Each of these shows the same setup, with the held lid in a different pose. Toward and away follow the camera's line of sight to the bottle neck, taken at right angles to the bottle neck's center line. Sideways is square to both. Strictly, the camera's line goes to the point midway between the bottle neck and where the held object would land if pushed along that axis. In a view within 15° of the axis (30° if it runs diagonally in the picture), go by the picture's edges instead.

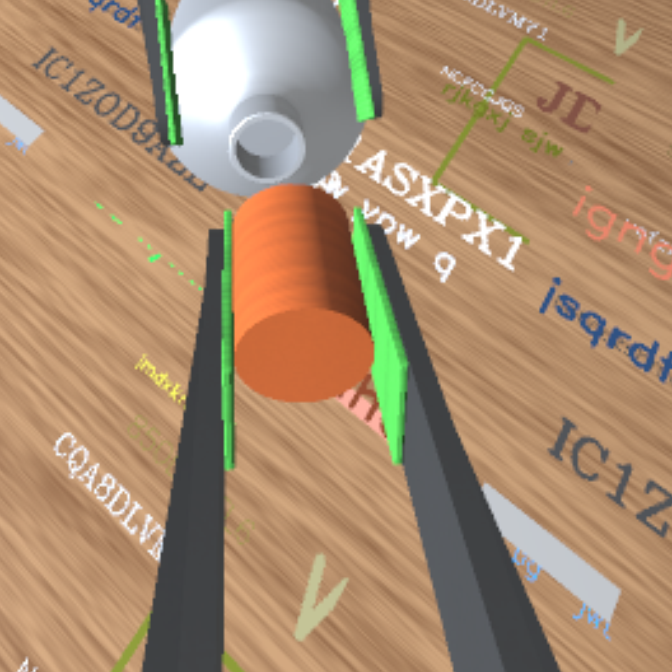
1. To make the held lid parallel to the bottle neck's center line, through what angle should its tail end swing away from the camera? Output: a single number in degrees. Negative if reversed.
-12

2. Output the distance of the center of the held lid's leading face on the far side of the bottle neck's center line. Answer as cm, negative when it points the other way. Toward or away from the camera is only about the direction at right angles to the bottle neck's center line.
0.37

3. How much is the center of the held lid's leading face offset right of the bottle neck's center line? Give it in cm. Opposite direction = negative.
0.27
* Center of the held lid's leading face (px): [290, 227]
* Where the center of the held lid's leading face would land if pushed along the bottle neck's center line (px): [281, 163]

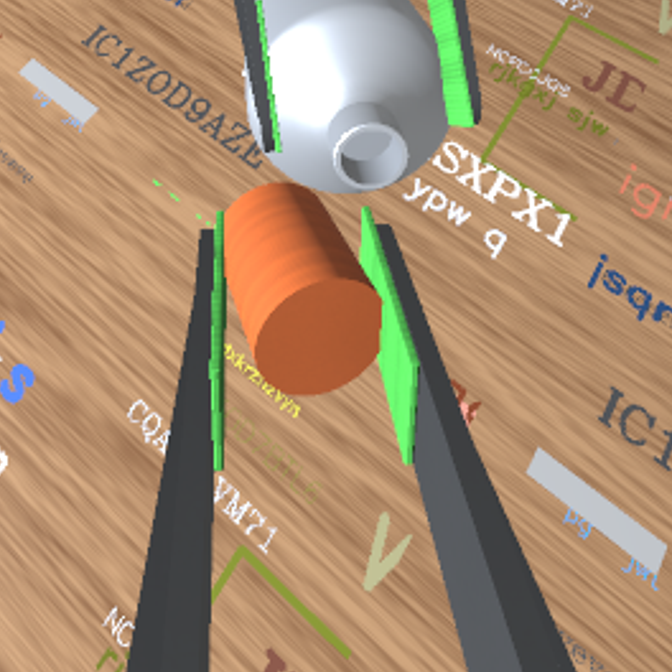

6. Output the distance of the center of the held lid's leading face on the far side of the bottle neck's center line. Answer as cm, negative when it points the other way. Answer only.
-0.74

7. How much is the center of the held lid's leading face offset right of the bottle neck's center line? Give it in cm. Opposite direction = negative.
-2.31
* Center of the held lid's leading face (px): [272, 232]
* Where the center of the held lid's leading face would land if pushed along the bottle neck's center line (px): [265, 151]

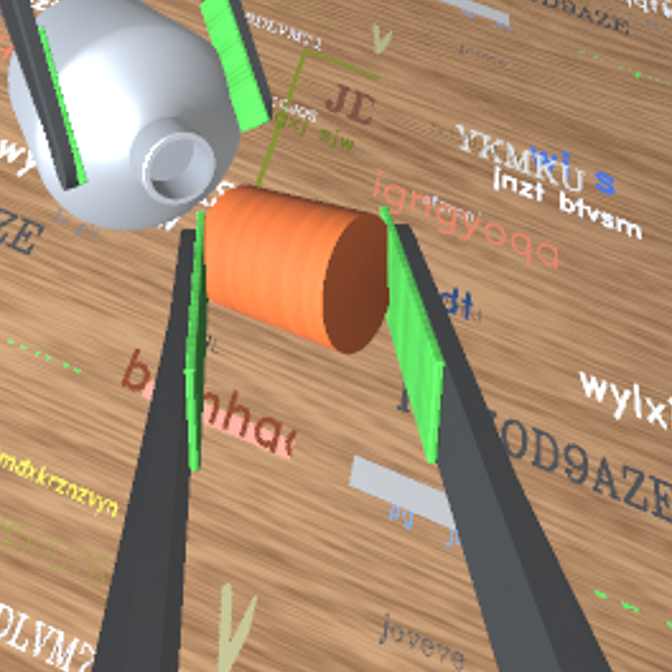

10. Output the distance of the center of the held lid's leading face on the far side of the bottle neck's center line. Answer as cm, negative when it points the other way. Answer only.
0.17

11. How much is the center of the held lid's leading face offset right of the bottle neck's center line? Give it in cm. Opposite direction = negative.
-0.13
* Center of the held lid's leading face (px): [236, 243]
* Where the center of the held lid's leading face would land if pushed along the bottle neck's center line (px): [180, 178]

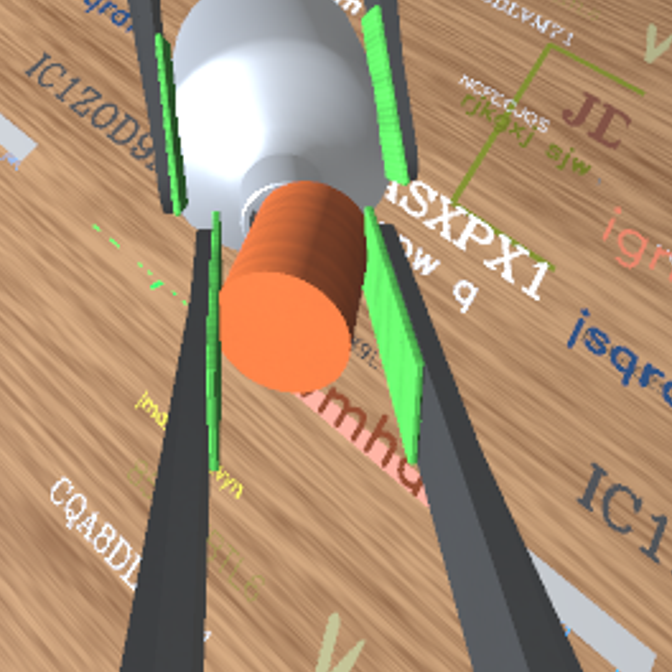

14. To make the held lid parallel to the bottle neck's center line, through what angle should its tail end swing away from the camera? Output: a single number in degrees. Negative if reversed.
3

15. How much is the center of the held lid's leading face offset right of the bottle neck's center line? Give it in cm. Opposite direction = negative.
0.48
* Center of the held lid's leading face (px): [313, 232]
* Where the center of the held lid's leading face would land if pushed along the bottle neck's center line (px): [311, 221]

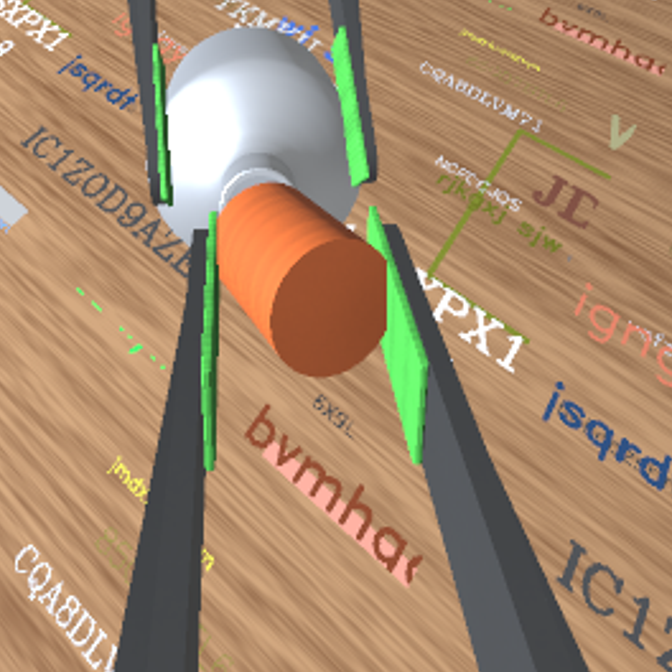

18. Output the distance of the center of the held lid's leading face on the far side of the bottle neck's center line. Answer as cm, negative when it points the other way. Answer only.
-0.25
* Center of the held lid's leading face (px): [264, 238]
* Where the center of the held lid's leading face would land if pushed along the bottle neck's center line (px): [259, 196]

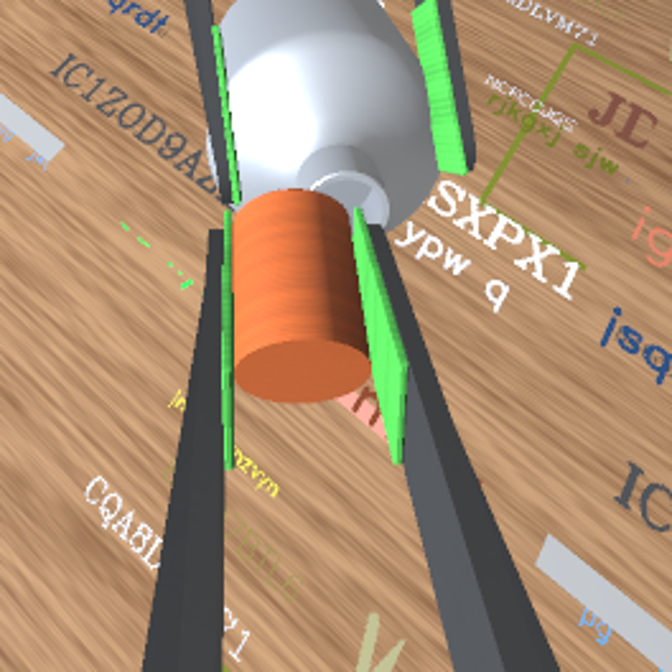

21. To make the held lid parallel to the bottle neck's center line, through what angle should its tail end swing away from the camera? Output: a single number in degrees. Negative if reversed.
-21

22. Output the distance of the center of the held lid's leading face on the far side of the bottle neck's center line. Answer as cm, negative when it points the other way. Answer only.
-0.26

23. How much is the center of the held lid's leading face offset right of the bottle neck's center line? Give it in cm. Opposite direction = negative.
-1.06
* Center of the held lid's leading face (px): [291, 223]
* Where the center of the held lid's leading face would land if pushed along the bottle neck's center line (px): [289, 211]

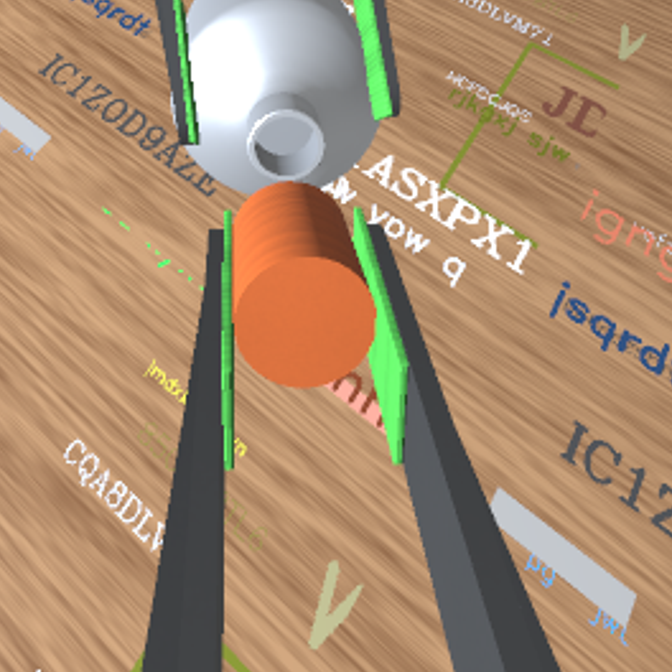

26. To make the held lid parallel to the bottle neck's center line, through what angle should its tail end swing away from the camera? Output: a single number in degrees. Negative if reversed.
4

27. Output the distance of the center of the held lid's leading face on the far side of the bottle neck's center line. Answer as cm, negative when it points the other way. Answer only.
0.52

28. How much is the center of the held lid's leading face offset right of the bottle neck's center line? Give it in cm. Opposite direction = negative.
-0.24
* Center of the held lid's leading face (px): [289, 234]
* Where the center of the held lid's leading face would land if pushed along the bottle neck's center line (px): [279, 169]

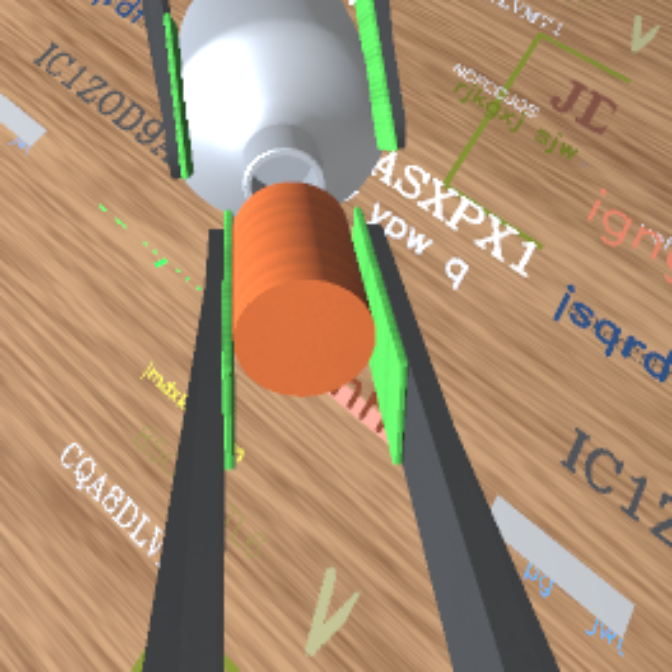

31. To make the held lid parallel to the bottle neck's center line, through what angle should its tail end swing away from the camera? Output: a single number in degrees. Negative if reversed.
0

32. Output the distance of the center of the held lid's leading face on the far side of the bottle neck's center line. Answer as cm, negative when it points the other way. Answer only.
0.00

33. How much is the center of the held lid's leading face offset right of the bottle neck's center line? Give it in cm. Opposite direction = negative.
0.00
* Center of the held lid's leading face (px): [290, 231]
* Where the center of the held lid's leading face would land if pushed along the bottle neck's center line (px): [284, 185]
